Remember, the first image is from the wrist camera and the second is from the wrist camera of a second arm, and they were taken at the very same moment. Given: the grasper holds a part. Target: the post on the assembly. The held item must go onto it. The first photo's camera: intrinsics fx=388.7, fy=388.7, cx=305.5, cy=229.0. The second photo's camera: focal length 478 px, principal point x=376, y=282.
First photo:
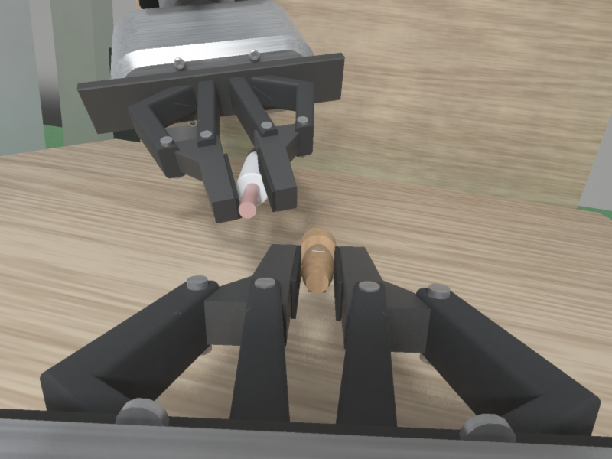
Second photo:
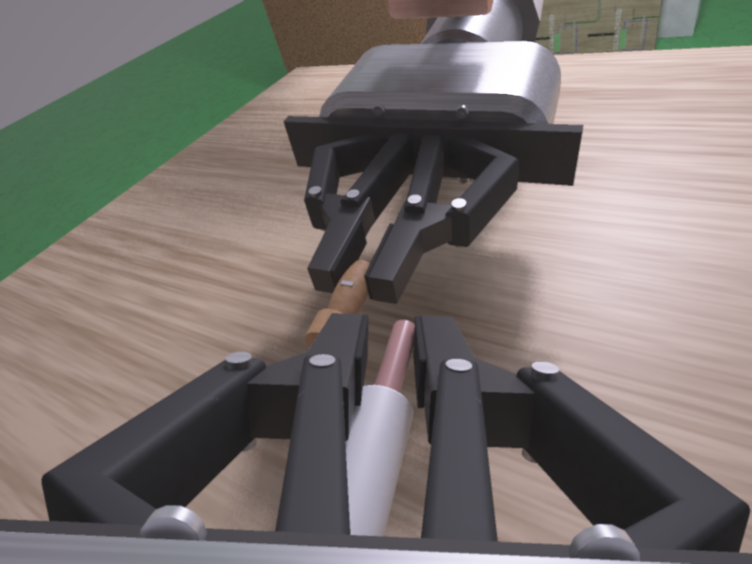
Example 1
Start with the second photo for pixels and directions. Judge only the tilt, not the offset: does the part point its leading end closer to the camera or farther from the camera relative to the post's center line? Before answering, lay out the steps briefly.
Leading end at x=324, y=347
30 mm back along its center line: x=361, y=273
If it were straight, that would be at x=355, y=278
The difference has a component of 8.3 px closer to the camera
At about 2.15 px/mm, that's 8.3 / 2.15 = 3.9 mm
Its back end leans asin(3.9 / 30) = 7° that way, so its leading end points farther from the camera
Answer: Farther

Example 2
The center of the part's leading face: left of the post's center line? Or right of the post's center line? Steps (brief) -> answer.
Leading end at x=324, y=347, post at x=405, y=328
Gap along the axis ≈ 1.0 mm
Pushed straight on, it lands at x=323, y=349
Its miss has a component of 69.0 px left
Scale that way ≈ 3.7 px/mm
Offset = 69.0 / 3.7 = 18.6 mm
Answer: Left

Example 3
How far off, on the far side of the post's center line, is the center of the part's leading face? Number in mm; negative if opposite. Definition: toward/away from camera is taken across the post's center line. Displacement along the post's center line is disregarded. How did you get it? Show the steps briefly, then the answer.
The second photo: leading end at x=324, y=347, post at x=405, y=328
The first photo: leading end at x=318, y=244, post at x=247, y=210
Let g be the gap along the axis, d the offset away from the second photo's camera, and s the offset to the right in the second photo
s ≈ -18.6 mm
In the second photo it looks -11.9 mm out along the axis: 0.76 g - 0.65 d - 0.07 s = -11.9
In the first photo it looks 5.6 mm out along the axis: 0.36 g + 0.74 d + 0.56 s = 5.6
Solving: g = 0.8 mm, d = 21.3 mm
Answer: 21.3

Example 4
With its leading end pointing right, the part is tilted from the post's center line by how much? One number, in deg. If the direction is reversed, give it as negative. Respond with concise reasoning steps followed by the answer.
Leading end at x=324, y=347
30 mm back along its center line: x=361, y=273
If it were straight, that would be at x=355, y=278
The difference has a component of 4.3 px right
At about 3.04 px/mm, that's 4.3 / 3.04 = 1.4 mm
Its back end leans asin(1.4 / 30) = 3° that way, so its leading end points left
Answer: -3
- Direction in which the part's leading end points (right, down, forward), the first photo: [0.04, -0.30, 0.95]
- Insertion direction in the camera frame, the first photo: [-0.05, -0.40, 0.92]
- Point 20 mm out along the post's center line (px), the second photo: x=420, y=277
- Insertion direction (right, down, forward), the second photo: [-0.26, 0.66, -0.71]
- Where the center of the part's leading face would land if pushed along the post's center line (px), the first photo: x=318, y=242
